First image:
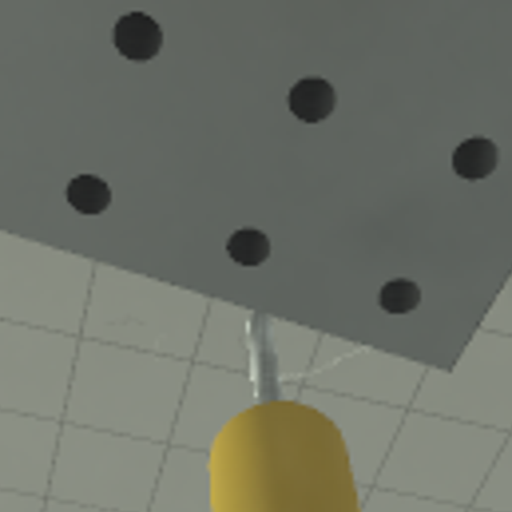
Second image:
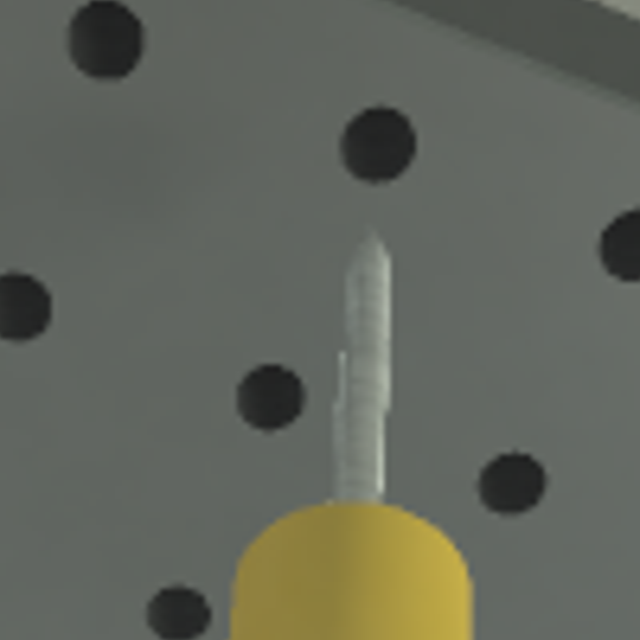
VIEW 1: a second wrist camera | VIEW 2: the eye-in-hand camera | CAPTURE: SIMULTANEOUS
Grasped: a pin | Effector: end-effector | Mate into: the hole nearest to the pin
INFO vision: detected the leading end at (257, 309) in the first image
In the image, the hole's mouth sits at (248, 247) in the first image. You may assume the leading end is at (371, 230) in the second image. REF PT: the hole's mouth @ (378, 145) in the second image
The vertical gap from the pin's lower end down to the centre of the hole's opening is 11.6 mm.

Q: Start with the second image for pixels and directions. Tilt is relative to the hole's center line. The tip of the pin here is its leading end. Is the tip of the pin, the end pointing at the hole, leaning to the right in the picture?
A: Yes

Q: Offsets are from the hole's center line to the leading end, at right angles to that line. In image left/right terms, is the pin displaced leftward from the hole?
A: Yes

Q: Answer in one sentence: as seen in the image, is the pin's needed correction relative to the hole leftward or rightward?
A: Its needed correction is rightward.
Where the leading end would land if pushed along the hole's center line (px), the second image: (361, 157)

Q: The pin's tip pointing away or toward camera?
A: toward

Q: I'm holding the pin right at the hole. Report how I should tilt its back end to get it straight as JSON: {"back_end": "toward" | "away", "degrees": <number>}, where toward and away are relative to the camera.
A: {"back_end": "toward", "degrees": 11}
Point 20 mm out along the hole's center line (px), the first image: (245, 369)
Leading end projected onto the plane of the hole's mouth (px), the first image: (258, 241)
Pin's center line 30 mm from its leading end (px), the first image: (278, 465)
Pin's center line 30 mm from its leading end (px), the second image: (351, 598)
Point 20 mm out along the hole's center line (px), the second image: (398, 278)

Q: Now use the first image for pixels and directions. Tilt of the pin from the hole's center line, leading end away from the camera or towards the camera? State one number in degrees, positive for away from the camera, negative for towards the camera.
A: 12

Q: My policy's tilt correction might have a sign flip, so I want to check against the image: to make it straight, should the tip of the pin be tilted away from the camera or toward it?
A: The tip should be tilted toward the camera.

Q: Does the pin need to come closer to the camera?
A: No.

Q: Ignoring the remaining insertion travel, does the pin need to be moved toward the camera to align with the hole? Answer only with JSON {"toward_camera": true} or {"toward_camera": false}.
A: {"toward_camera": false}
